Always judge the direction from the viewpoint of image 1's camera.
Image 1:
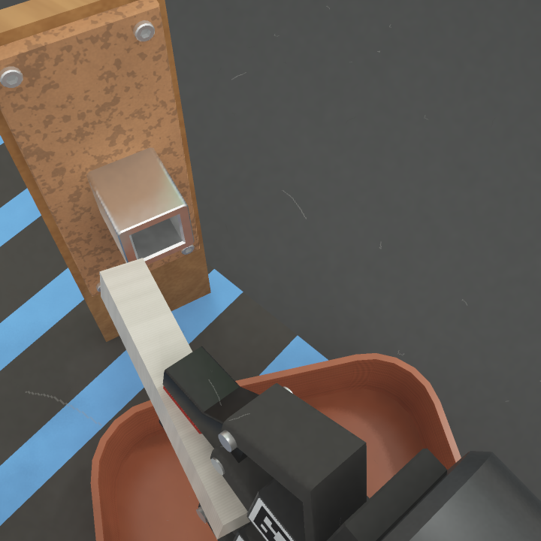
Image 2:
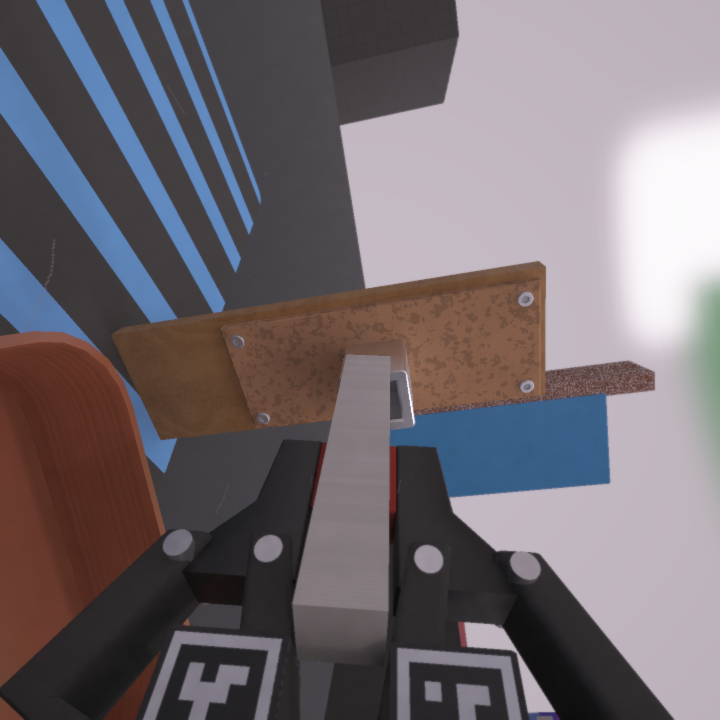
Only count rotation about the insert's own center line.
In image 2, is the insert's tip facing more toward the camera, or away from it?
away
